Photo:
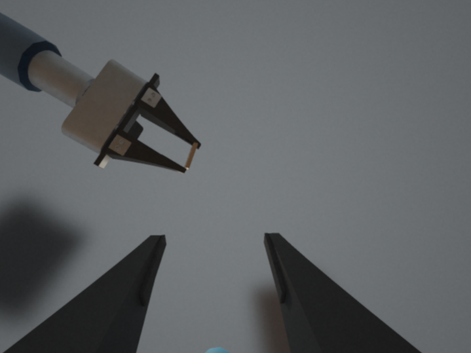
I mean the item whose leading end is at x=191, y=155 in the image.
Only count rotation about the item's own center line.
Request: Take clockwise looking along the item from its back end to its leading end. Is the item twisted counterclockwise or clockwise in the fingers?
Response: clockwise
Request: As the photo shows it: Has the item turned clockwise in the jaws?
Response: no
